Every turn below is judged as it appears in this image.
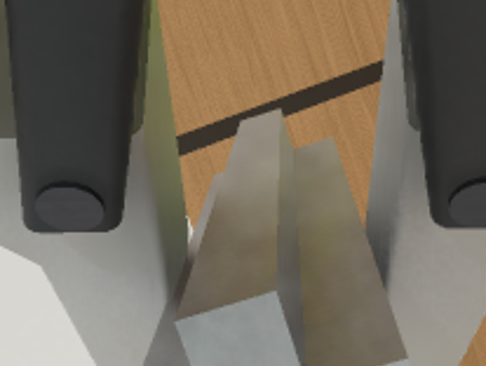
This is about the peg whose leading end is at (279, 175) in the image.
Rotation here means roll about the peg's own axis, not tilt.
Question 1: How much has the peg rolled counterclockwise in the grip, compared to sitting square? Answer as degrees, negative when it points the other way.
17
